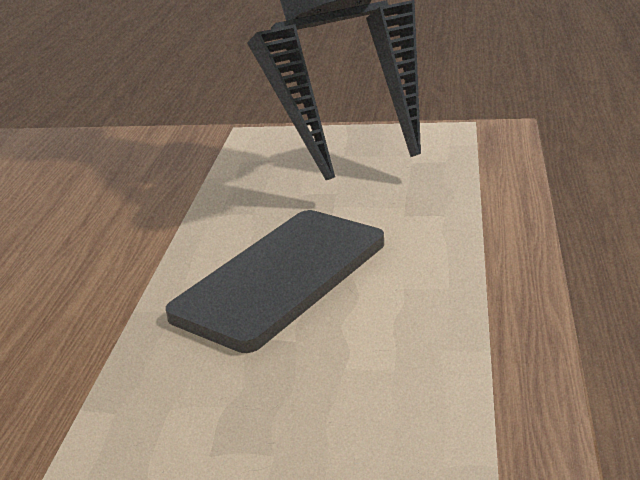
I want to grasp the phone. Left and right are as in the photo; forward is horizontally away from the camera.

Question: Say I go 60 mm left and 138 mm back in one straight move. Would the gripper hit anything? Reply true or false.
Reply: false
